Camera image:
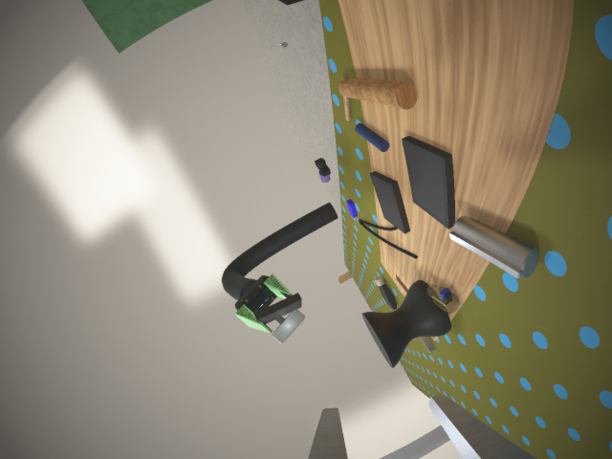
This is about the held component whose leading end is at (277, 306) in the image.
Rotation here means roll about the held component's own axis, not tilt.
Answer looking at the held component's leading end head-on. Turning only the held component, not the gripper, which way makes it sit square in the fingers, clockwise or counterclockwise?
counterclockwise
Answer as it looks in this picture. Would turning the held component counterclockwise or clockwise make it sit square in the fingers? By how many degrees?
23° counterclockwise
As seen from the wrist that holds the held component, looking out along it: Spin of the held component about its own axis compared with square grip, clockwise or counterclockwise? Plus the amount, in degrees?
23° counterclockwise
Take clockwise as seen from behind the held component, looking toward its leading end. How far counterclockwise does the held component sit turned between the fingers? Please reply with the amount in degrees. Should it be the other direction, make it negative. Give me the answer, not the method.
+23
